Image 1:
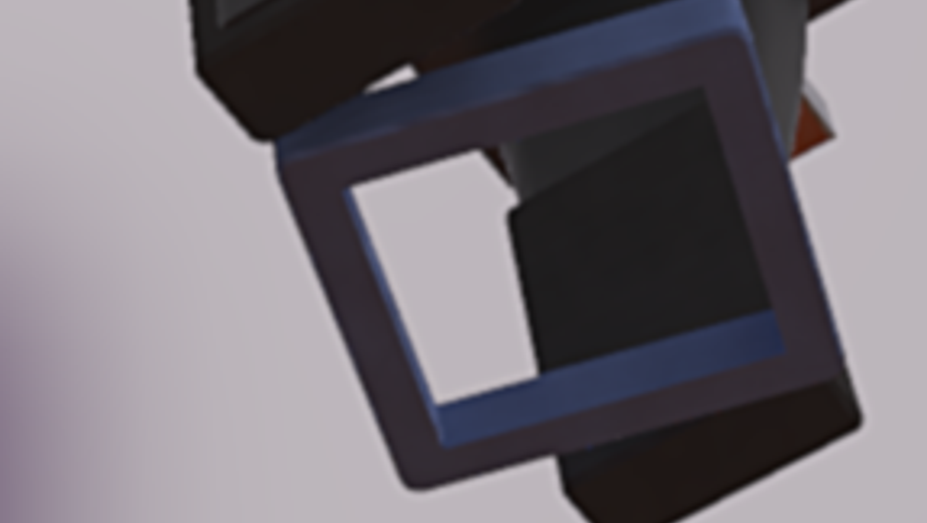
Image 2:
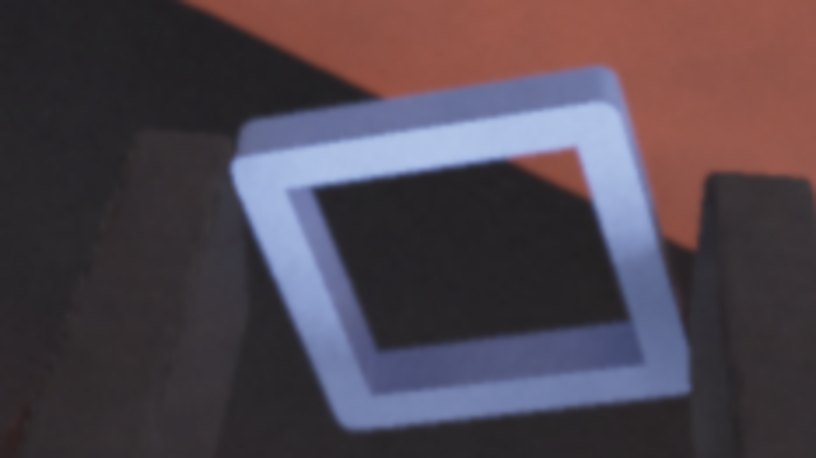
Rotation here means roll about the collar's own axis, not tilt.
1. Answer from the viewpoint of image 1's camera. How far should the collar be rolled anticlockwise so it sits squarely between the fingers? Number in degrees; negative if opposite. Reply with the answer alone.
16
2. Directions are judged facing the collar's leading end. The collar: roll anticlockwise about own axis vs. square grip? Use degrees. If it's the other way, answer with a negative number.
-16
